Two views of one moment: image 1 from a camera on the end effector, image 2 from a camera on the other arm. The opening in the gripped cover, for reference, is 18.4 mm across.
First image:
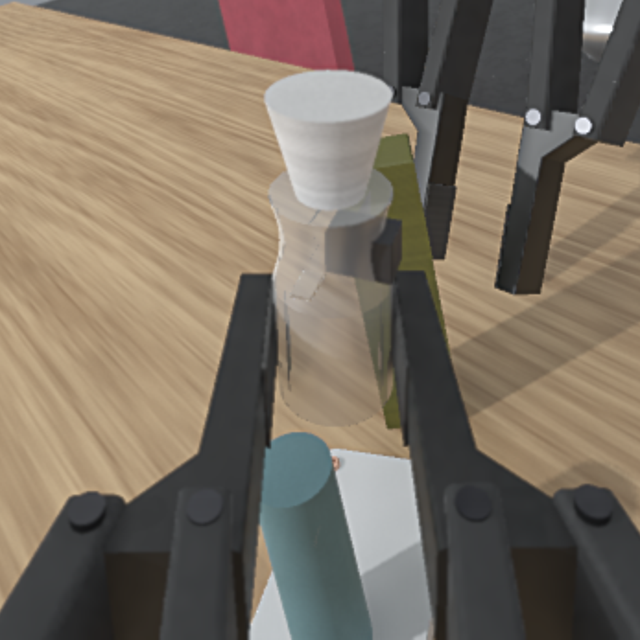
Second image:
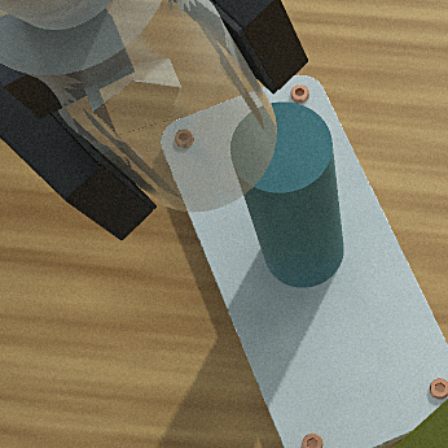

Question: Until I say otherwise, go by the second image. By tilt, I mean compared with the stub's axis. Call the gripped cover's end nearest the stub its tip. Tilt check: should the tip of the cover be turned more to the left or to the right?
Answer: left
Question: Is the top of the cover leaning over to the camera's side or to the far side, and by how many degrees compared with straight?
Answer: To the camera's side, 3.0 degrees.
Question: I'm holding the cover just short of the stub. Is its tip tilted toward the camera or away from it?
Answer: Away from the camera.
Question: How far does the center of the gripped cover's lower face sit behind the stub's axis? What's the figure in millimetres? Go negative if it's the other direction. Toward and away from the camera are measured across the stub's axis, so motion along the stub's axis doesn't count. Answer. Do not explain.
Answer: -6.0
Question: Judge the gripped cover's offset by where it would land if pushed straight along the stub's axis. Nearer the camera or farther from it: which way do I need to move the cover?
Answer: Farther from it.
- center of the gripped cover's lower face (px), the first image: (335, 379)
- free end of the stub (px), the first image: (290, 467)
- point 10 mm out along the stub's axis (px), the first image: (279, 426)
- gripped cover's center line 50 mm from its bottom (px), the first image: (329, 146)
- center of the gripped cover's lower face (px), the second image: (202, 139)
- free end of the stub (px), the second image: (281, 146)
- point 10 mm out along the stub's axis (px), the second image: (274, 114)
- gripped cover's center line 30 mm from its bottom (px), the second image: (112, 30)
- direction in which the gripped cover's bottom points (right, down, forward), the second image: [0.15, 0.23, 0.96]
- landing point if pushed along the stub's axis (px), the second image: (223, 196)
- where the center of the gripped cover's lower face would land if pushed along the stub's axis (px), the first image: (353, 456)
